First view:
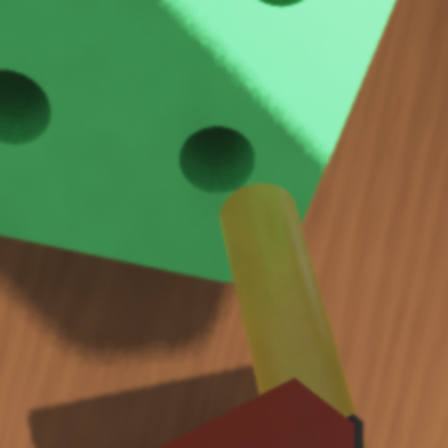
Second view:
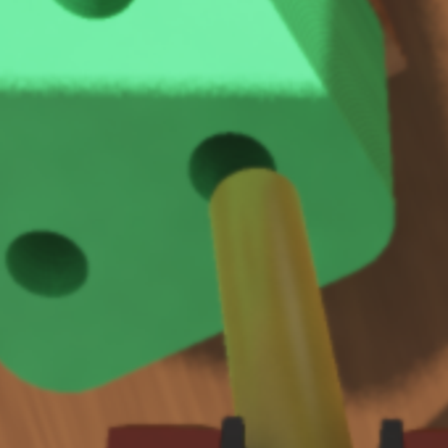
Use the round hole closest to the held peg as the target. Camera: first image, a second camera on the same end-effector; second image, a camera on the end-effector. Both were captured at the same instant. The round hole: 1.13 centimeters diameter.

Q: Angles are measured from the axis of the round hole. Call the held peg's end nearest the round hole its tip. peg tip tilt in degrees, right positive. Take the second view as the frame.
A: -8
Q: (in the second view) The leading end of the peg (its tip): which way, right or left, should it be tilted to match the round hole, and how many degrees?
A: Right, 8°
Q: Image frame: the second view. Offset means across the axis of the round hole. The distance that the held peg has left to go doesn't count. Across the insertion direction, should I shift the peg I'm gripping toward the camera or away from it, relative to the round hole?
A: I should shift it away from the camera.
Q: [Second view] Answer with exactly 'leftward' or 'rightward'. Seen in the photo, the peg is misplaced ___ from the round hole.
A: rightward
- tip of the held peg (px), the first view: (257, 214)
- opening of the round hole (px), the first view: (217, 160)
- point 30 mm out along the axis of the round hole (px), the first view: (230, 291)
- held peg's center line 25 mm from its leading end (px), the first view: (292, 346)
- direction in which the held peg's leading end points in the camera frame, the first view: [-0.21, -0.81, 0.55]
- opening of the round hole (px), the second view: (232, 171)
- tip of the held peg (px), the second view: (255, 208)
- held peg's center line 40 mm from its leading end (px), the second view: (294, 442)
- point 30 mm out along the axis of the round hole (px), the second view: (217, 321)
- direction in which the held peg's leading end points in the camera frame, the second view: [-0.13, -0.71, 0.69]
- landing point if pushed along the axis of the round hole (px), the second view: (259, 148)
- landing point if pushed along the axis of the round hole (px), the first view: (250, 161)
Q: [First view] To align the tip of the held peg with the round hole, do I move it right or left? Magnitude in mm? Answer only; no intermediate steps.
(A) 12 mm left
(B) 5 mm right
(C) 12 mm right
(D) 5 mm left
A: D
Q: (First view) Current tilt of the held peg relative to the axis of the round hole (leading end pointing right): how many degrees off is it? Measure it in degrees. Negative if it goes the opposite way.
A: -5
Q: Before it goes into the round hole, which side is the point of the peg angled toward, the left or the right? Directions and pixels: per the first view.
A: It's angled toward the left.
